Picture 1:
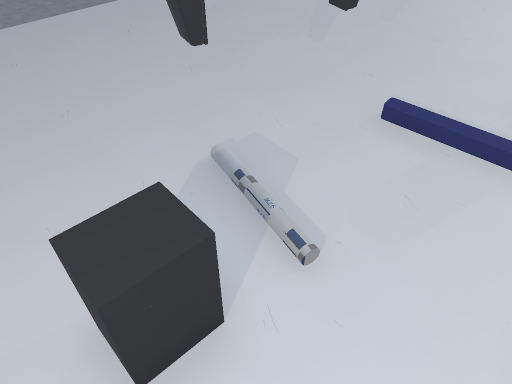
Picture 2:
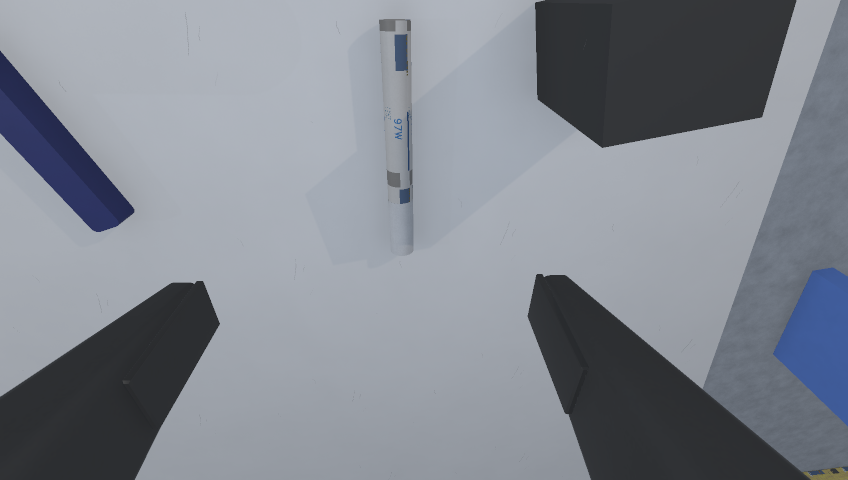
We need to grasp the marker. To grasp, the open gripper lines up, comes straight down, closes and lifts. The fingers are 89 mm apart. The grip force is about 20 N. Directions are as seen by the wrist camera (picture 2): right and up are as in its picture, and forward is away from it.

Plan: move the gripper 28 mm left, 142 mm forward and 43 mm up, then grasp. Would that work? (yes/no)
yes

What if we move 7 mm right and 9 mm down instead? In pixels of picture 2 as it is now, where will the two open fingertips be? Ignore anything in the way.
(239, 334) and (556, 326)

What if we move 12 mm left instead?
(169, 302) and (489, 295)

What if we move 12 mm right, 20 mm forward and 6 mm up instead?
(282, 273) and (549, 268)

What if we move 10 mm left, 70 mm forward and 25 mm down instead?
(275, 332) and (467, 327)

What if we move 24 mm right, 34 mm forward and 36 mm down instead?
(330, 384) and (568, 377)

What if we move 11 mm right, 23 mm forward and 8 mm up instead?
(283, 266) and (544, 261)

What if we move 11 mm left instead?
(173, 302) and (492, 295)

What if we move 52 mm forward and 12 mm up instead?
(283, 253) and (496, 249)
